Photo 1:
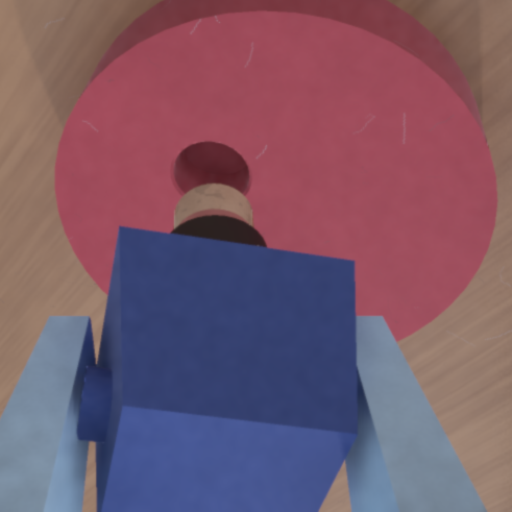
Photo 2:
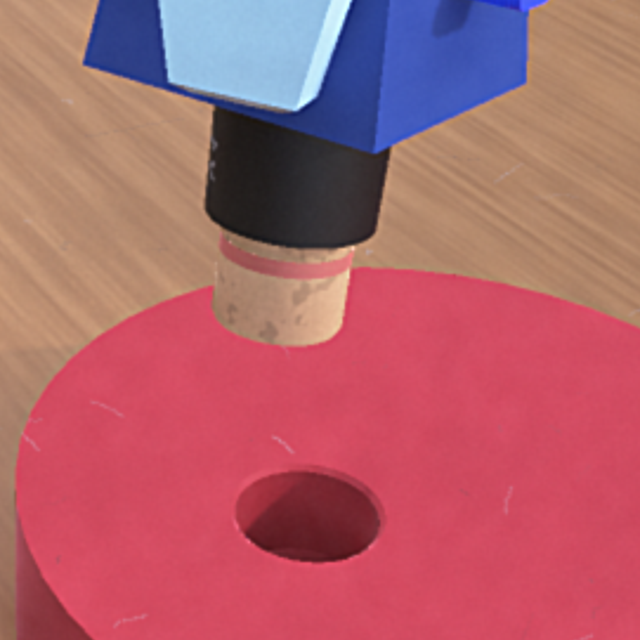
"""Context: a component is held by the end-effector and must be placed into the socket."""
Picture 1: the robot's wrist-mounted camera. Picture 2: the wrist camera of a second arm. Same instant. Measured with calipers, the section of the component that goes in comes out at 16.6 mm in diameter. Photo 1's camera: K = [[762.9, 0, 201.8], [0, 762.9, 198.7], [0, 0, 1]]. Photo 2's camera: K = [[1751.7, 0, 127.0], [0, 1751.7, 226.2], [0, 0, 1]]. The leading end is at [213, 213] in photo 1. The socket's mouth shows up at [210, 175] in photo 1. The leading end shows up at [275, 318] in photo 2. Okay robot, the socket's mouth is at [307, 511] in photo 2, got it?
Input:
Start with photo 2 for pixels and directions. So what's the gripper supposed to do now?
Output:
Tilt the component's back end 2° left and 8° closer to the camera, pivoting on its leading end. Shift the component 6.4 mm right and 6.2 mm closer to the camera. Then push it straight in.
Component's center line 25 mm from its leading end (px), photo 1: [215, 296]
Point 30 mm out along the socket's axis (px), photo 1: [191, 255]
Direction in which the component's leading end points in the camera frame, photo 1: [0.00, -0.60, 0.80]
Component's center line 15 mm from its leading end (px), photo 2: [291, 208]
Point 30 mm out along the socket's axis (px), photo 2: [328, 316]
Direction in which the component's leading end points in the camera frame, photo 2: [-0.09, 0.92, 0.37]
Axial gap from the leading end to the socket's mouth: 25.1 mm
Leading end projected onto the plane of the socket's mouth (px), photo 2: [261, 477]
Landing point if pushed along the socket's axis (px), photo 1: [227, 149]
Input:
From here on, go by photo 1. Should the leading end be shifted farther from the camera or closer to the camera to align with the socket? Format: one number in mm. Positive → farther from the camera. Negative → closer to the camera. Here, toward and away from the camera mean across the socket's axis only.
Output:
8.5
